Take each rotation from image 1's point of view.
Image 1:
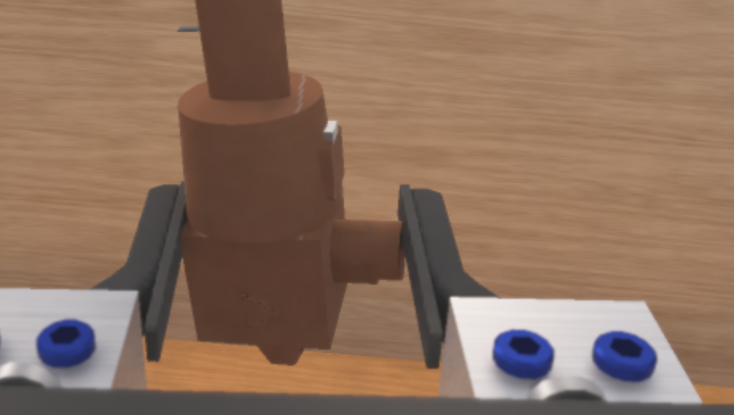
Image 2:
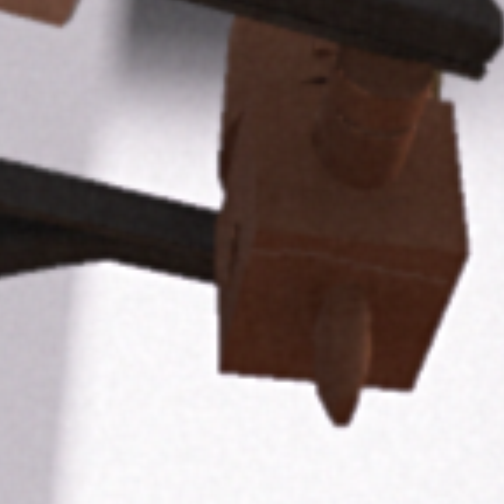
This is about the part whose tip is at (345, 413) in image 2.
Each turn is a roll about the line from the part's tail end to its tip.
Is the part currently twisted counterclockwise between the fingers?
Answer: no

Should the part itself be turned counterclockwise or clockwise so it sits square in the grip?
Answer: counterclockwise
